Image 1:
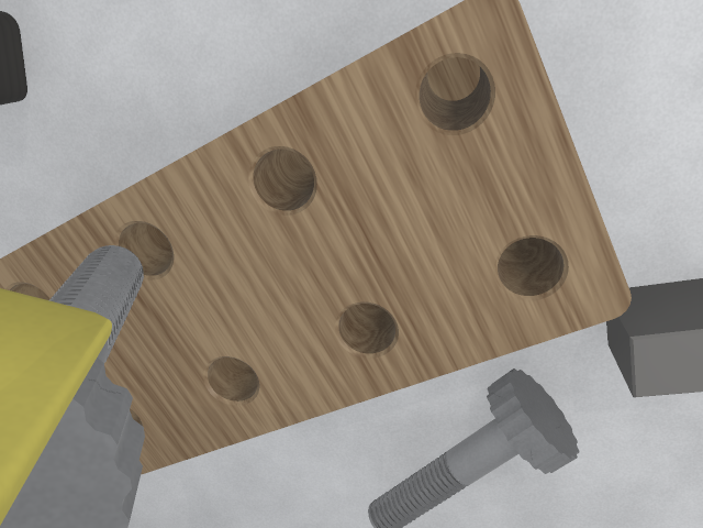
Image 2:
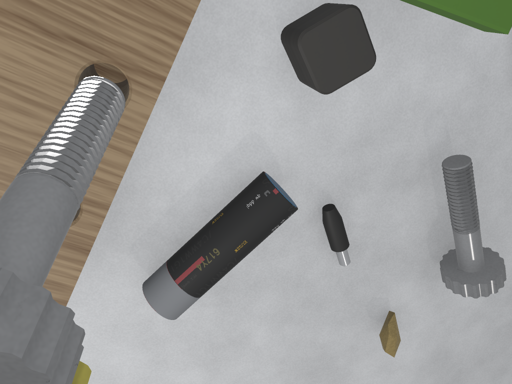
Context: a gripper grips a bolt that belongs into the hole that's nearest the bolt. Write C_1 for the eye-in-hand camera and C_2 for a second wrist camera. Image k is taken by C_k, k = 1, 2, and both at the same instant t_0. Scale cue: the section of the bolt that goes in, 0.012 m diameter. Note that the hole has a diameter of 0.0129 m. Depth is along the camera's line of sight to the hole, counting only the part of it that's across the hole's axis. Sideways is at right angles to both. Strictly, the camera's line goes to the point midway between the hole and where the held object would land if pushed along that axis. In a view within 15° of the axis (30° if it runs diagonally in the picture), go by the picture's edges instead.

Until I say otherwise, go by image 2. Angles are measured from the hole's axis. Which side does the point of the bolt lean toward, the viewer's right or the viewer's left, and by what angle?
The viewer's right, 14°
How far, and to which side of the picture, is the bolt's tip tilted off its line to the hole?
14° to the right
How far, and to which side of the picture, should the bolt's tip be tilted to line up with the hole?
14° to the left
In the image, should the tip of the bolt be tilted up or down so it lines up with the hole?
down
